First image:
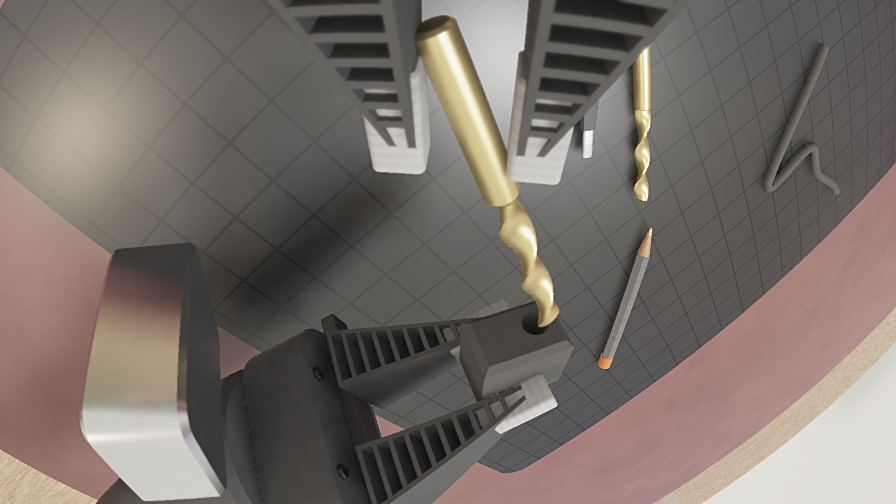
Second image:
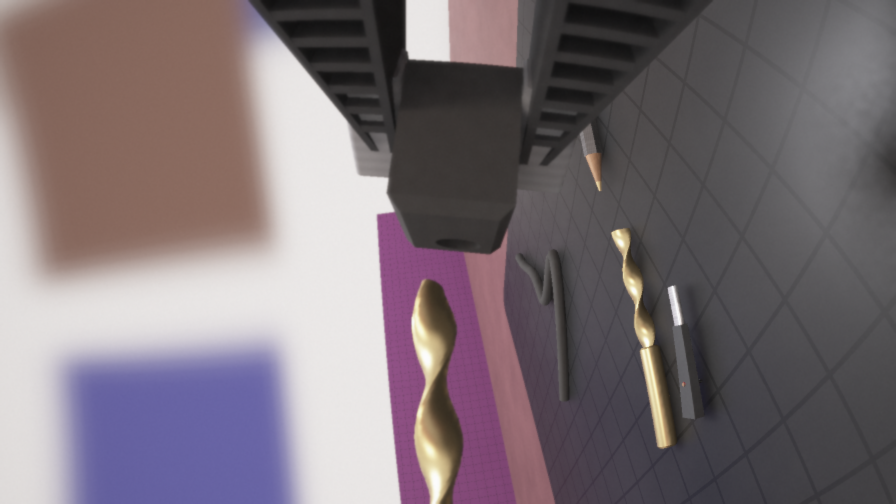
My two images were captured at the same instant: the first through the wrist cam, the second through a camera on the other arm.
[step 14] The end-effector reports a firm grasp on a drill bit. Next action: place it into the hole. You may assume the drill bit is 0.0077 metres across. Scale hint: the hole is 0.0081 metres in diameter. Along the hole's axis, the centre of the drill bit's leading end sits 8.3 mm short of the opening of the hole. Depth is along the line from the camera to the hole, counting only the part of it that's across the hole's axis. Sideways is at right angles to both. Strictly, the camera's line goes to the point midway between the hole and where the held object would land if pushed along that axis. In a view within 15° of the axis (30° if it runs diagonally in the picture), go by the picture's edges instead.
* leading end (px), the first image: [548, 316]
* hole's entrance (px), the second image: [457, 244]
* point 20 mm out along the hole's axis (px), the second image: [446, 355]
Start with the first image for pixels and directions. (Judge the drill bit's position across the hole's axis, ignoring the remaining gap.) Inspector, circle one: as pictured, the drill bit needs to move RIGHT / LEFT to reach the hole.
Left
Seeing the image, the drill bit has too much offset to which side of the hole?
The right
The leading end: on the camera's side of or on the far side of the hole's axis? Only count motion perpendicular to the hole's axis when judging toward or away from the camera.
camera's side
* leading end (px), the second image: [433, 288]
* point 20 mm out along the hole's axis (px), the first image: [546, 282]
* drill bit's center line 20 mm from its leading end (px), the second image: [437, 397]
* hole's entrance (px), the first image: [535, 323]
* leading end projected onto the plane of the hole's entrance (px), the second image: [438, 243]
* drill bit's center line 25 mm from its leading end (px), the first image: [527, 261]
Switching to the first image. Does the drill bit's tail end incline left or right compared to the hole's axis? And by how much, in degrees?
20° left
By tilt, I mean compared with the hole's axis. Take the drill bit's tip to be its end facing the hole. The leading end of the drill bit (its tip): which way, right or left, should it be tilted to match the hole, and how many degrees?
Left, 20°
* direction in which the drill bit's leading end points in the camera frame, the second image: [-0.05, -0.85, 0.52]
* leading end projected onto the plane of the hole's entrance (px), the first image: [543, 332]
